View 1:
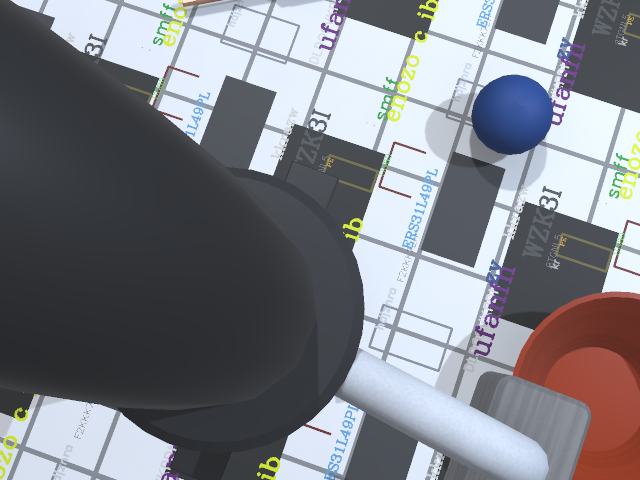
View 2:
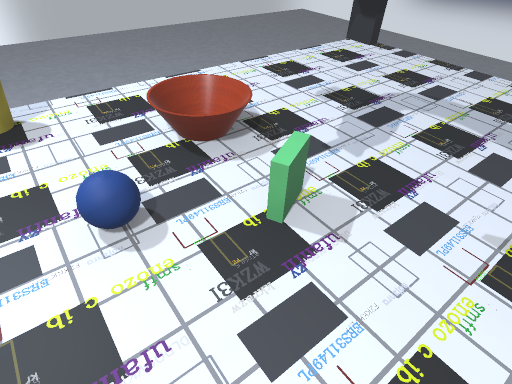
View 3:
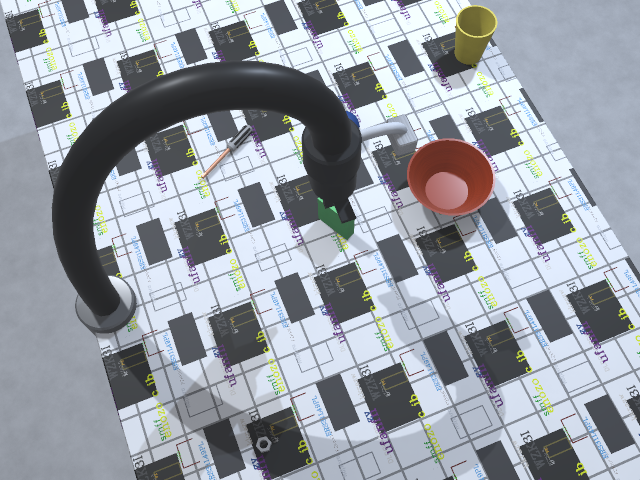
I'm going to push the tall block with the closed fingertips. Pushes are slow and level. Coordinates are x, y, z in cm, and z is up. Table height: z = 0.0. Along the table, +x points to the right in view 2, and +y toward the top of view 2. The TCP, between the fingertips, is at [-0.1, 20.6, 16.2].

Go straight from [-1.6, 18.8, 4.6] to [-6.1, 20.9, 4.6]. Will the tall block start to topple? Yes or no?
Yes
